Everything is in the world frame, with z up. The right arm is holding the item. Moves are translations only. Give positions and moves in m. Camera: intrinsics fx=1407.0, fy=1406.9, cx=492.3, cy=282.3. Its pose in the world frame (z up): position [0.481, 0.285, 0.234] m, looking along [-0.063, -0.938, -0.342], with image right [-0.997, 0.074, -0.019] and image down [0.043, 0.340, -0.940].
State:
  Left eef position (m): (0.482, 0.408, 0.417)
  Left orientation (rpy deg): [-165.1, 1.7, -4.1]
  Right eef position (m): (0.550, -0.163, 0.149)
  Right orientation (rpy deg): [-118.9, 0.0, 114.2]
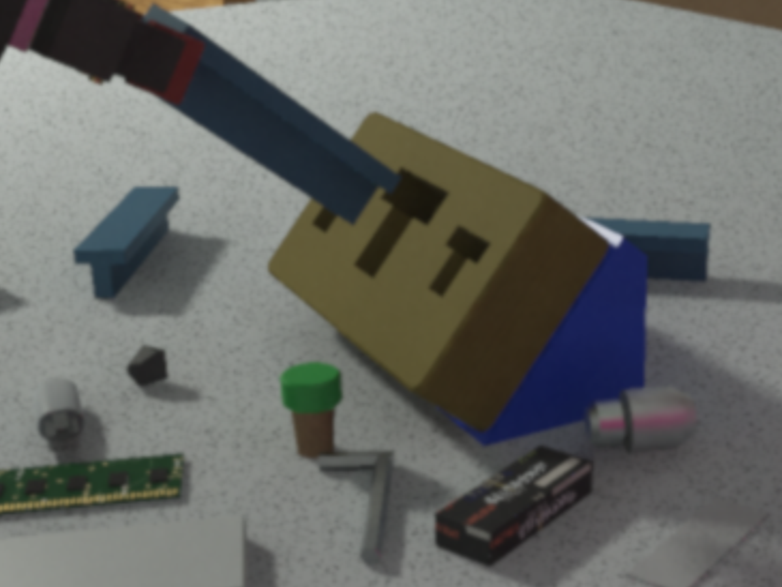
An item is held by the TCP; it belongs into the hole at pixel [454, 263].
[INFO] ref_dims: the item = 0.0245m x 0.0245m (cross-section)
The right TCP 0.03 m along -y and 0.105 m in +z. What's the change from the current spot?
(0.000, -0.030, 0.105)
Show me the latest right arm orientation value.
[-118.9, 0.0, 114.2]
